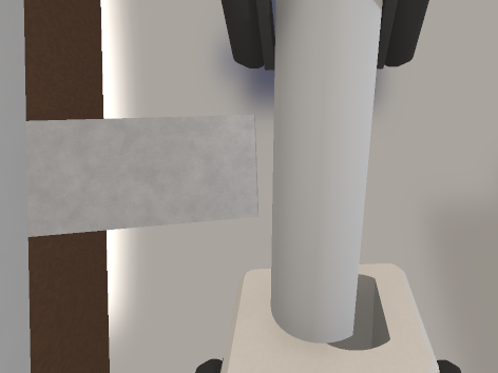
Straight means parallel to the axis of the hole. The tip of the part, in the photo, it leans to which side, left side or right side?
left
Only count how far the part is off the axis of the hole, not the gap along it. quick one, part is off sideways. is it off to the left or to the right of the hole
to the left
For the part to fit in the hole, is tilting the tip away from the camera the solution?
Yes
